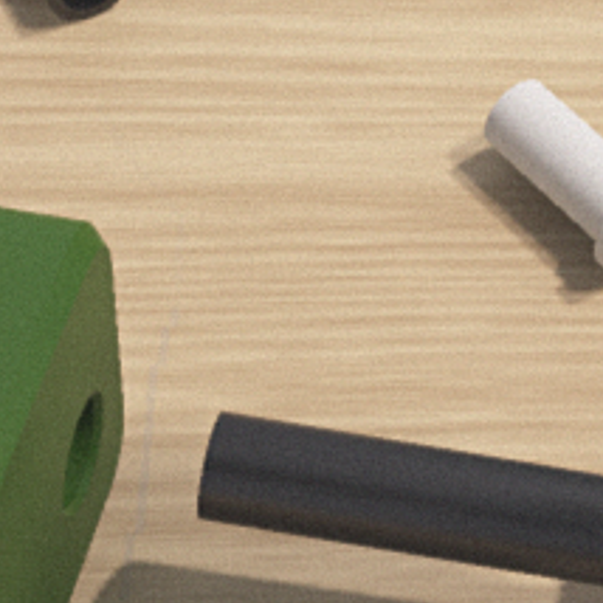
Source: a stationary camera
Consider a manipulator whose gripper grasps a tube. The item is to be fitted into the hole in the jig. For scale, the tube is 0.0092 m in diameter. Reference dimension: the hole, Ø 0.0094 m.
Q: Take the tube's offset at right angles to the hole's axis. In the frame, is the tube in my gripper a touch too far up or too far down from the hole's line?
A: up
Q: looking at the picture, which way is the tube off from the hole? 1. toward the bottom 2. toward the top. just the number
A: 2
